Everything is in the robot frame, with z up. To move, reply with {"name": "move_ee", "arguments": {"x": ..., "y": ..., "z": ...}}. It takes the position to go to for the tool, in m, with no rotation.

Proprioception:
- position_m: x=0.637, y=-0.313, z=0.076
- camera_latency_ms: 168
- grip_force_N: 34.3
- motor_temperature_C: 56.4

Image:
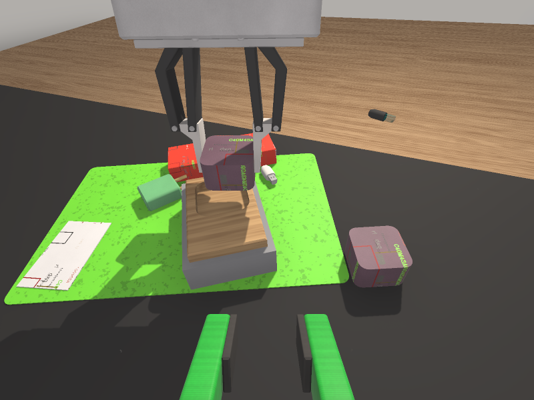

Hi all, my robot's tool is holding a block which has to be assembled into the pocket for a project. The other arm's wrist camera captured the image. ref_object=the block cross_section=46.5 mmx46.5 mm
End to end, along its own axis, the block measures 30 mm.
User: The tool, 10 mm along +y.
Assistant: {"name": "move_ee", "arguments": {"x": 0.637, "y": -0.303, "z": 0.076}}
